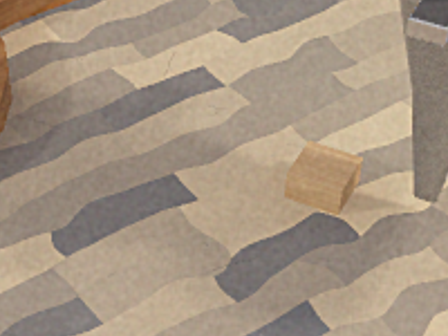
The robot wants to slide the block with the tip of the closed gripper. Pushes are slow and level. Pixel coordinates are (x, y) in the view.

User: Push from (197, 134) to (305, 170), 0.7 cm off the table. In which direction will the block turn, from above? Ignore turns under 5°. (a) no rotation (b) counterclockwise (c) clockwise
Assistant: a
